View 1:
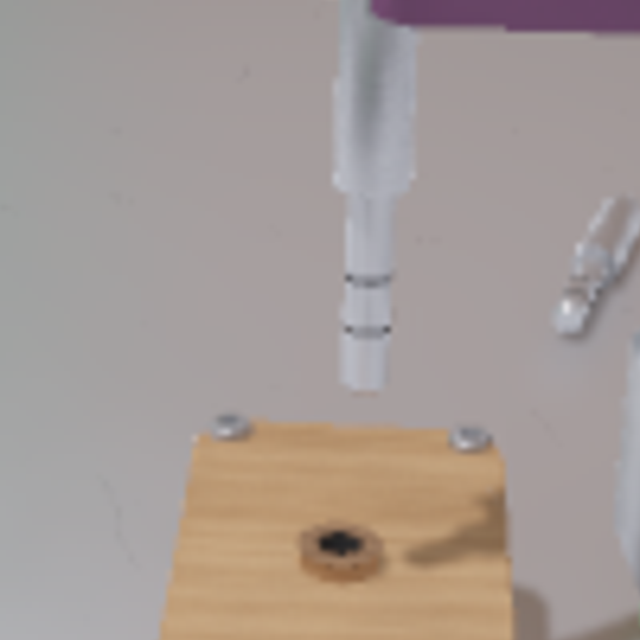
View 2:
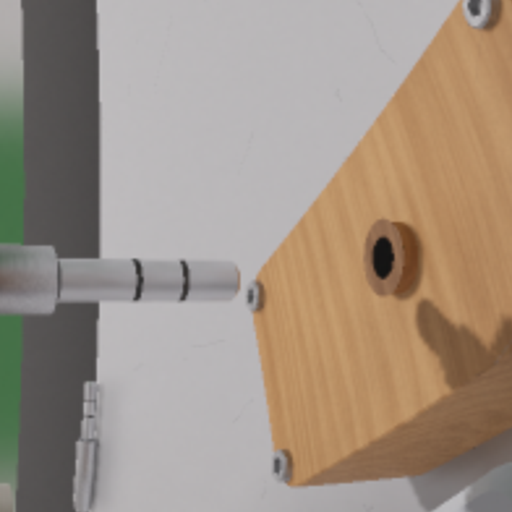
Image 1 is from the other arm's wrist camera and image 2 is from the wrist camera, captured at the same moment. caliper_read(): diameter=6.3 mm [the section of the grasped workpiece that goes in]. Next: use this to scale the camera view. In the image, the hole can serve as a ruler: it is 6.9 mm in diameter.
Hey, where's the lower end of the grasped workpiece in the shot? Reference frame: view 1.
[363, 387]
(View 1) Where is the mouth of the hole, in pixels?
[339, 543]
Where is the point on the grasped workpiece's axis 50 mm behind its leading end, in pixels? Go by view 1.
[378, 40]
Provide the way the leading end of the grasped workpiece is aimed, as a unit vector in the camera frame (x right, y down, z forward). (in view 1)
[-0.03, 0.88, 0.47]
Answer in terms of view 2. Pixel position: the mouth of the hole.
[383, 257]
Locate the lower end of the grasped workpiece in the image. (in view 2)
[235, 280]
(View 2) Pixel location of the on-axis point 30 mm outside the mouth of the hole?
[221, 257]
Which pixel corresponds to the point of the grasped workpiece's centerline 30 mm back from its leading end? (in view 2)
[50, 279]
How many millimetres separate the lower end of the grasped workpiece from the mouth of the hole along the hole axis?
26.8 mm
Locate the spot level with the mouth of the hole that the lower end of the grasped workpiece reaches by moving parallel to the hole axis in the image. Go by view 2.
[377, 279]
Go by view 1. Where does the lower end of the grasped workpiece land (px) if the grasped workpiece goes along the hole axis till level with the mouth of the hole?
[355, 555]
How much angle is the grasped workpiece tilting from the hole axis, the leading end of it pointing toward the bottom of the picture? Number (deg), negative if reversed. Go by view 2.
0
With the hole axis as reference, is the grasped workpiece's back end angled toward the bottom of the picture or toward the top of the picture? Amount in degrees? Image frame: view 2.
0 degrees
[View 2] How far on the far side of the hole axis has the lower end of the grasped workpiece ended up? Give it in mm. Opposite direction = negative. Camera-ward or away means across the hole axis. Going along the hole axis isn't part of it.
1.9
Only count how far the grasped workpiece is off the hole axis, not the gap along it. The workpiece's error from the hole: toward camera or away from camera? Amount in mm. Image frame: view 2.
Away from camera, 1.9 mm.
